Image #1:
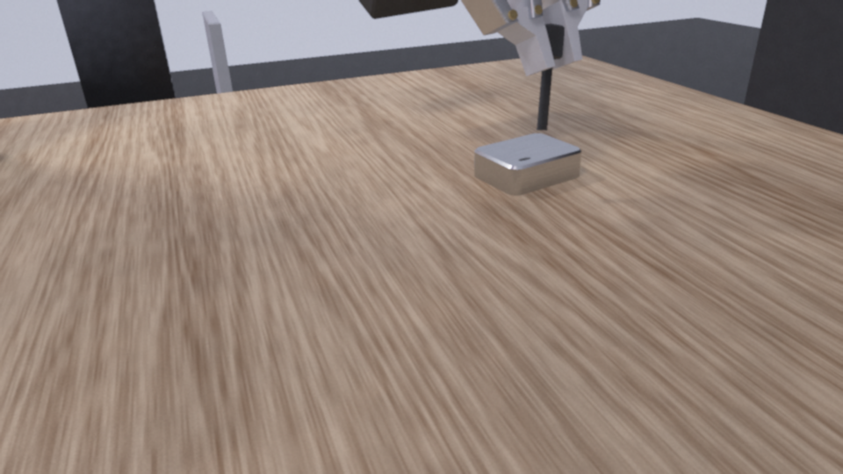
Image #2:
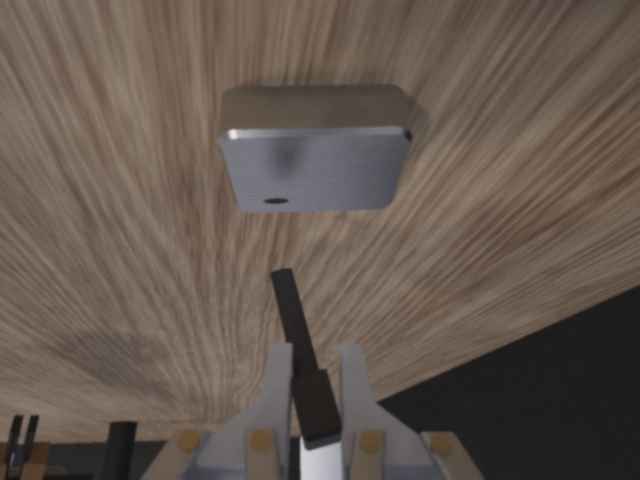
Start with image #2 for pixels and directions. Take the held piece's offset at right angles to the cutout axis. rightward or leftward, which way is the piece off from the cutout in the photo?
rightward
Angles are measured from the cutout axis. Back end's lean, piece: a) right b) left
a
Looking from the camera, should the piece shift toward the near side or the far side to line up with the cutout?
Near side
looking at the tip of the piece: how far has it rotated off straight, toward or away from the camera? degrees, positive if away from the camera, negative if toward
+13°
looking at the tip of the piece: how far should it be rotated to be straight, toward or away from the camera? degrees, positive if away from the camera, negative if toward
-13°
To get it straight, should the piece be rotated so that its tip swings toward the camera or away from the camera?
Toward the camera
